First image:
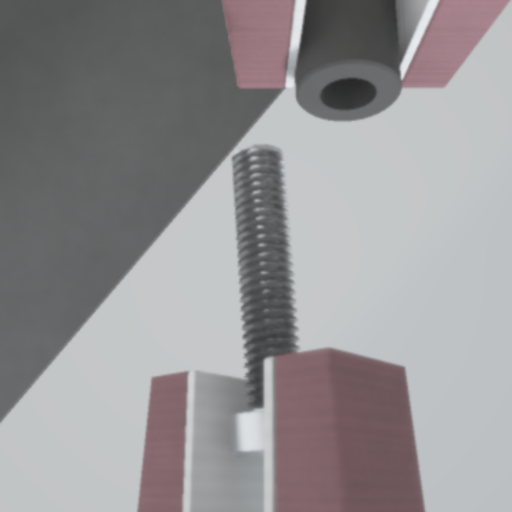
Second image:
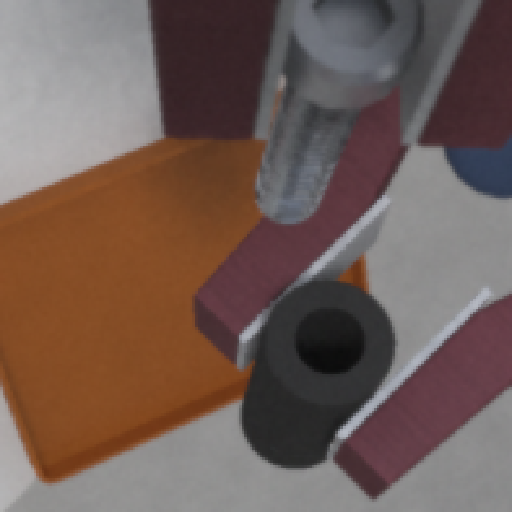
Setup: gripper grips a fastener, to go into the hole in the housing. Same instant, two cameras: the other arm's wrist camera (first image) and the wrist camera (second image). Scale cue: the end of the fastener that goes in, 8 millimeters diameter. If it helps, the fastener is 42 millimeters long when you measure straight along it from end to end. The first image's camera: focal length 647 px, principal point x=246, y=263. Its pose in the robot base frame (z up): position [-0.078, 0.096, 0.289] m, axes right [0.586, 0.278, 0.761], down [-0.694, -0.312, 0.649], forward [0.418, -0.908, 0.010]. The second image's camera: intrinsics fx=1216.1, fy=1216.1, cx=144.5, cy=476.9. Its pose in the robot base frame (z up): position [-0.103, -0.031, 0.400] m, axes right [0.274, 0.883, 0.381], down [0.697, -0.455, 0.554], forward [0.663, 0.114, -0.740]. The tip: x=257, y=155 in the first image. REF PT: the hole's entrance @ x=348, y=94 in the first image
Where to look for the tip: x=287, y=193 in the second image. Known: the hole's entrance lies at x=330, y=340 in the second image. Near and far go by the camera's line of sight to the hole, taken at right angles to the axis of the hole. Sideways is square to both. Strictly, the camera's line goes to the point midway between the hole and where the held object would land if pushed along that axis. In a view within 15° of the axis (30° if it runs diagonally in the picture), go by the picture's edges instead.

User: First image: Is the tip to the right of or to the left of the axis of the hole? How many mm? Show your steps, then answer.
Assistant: Tip at x=257, y=155, hole at x=348, y=94
Gap along the axis ≈ 13.5 mm
Pushed straight in, it lands at x=258, y=76
Its miss has a component of 89.4 px to the left
Scale that way ≈ 6.43 px/mm
Offset = 89.4 / 6.43 = 13.9 mm
Answer: left, 13.9 mm
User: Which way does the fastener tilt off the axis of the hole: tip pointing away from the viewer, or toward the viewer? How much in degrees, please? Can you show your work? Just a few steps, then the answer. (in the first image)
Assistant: If it were straight, the fastener would be seen about 61° from end-on
It's seen about 65° from end-on
Its tail end leans 65 - 61 = 4° away from the viewer, so its tip points toward the viewer
Answer: toward, 4°
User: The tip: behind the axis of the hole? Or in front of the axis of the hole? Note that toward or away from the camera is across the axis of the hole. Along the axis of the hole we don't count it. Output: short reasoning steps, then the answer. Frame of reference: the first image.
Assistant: The first image: tip at x=257, y=155, hole at x=348, y=94
The second image: tip at x=287, y=193, hole at x=330, y=340
Let g be the gap along the axis, d the offset away from the first image's camera, and s the offset to the right in the first image
s ≈ -13.9 mm
In the first image it looks 7.4 mm out along the axis: 0.83 g + 0.55 d + 0.04 s = 7.4
In the second image it looks 13.6 mm out along the axis: 0.36 g - 0.9 d - 0.23 s = 13.6
Solving: g = 13.6 mm, d = -6.1 mm
Answer: in front
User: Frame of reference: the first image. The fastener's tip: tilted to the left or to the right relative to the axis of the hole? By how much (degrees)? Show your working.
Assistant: Tip at x=257, y=155
20 mm back along its center line: x=267, y=288
If it were straight, that would be at x=256, y=286
The difference has a component of 9.6 px to the right
At about 7.3 px/mm, that's 9.6 / 7.3 = 1.3 mm
Its tail end leans asin(1.3 / 20) = 4° that way, so its tip points to the left
Answer: left, 4°
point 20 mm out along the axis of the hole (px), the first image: x=353, y=210
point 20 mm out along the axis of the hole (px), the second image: x=358, y=280
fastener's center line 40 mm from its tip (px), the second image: x=349, y=23
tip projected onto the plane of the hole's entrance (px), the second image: x=274, y=241
